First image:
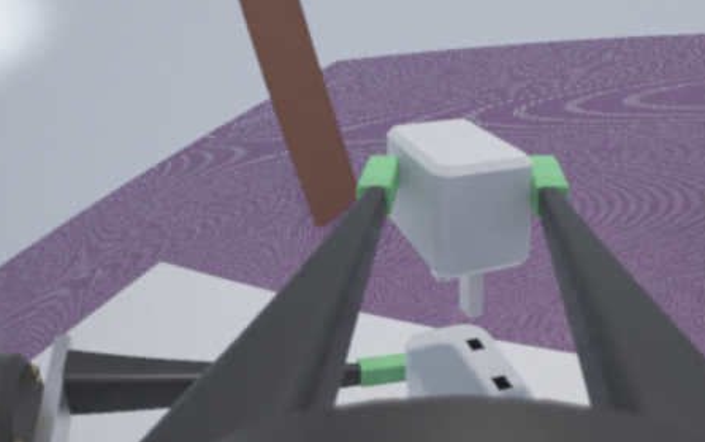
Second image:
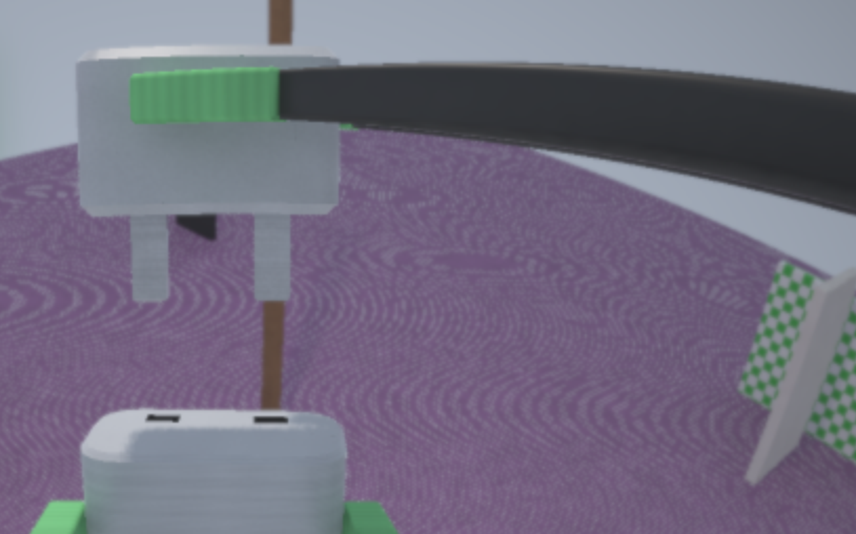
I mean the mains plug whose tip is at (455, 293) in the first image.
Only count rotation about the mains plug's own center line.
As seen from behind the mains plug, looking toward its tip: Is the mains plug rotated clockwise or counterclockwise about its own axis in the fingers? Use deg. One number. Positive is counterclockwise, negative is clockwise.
23
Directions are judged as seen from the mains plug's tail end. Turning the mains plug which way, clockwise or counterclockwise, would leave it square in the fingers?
Clockwise
